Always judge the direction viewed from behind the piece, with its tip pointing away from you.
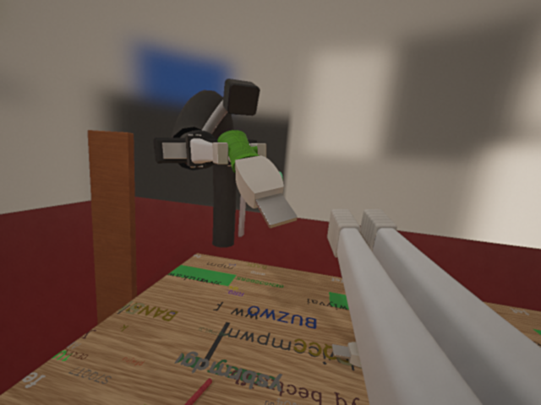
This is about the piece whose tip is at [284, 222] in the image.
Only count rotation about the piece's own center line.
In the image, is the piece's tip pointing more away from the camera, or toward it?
Toward
